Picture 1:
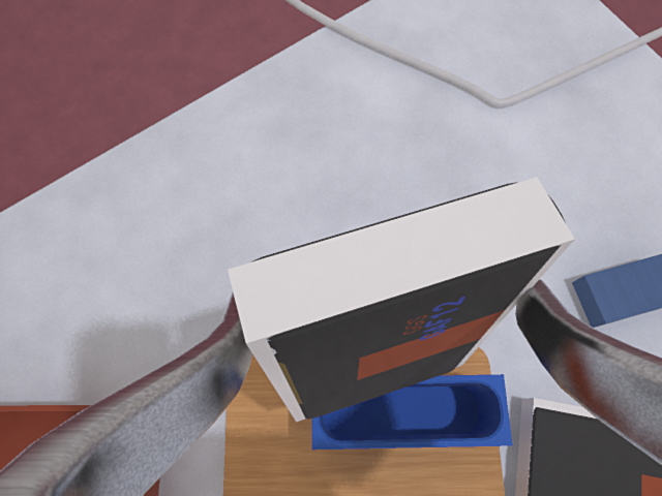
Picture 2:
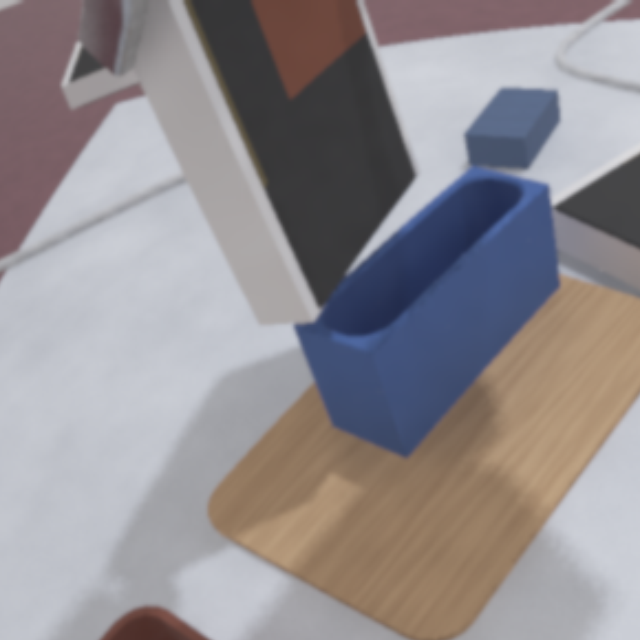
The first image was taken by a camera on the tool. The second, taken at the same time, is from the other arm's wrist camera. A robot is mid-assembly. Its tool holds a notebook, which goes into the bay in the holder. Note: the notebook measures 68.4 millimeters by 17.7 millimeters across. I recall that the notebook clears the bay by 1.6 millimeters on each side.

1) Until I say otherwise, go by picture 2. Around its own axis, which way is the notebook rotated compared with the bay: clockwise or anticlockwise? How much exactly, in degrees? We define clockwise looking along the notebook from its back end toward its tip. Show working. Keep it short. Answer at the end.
Across its tip, its midline runs from [321, 243] to [372, 238]
Matched to the bay, that would run from [326, 238] to [367, 243]
So it's rolled about 17° anticlockwise
=> Anticlockwise, 17°

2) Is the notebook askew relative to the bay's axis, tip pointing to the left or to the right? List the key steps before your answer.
Tip at [346, 240]
50 mm back along its center line: [276, 68]
If it were straight, that would be at [297, 69]
The difference has a component of 21.6 px to the left
At about 4.4 px/mm, that's 21.6 / 4.4 = 4.9 mm
Its back end leans asin(4.9 / 50) = 6° that way, so its tip points to the right
=> Right

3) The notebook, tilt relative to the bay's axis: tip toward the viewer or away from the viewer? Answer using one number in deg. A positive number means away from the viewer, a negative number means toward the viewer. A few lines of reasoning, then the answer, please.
If it were straight, the notebook would be seen about 57° from end-on
It's seen about 64° from end-on
Its back end leans 64 - 57 = 7° away from the viewer, so its tip points toward the viewer
=> -7

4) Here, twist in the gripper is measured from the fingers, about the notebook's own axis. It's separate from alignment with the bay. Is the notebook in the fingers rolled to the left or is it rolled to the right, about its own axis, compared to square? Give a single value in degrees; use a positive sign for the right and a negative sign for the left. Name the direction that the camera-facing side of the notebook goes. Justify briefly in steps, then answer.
Across its tip, its midline runs from [321, 243] to [372, 238]
Square in the fingers, that would run from [326, 238] to [367, 243]
So it's rolled about 17° to the right
=> 17

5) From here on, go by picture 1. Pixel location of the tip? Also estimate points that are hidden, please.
[374, 373]

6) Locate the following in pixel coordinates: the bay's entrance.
[409, 411]

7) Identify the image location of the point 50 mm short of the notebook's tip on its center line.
[383, 336]

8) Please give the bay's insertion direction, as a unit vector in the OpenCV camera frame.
[0.03, 0.30, 0.95]

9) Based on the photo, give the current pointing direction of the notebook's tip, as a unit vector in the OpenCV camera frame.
[0.02, 0.44, 0.90]

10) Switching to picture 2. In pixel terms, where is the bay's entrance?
[427, 247]

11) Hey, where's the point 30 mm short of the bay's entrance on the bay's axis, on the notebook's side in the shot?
[405, 150]

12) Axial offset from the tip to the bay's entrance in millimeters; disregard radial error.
7.8 mm

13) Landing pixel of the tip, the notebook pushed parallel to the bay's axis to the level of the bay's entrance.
[353, 264]

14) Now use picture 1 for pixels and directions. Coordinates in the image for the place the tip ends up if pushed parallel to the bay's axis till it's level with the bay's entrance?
[373, 374]

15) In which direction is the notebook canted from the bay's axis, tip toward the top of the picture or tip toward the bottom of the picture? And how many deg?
Down, 9°

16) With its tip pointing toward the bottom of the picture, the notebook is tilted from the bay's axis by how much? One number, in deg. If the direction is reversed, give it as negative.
9
